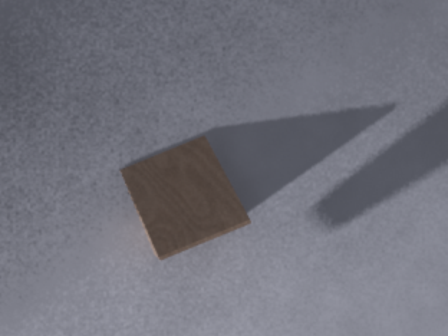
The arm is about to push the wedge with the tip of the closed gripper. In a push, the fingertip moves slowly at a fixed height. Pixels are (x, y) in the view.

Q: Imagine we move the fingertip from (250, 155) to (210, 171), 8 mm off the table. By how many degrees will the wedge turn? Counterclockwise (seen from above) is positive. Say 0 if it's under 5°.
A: 15
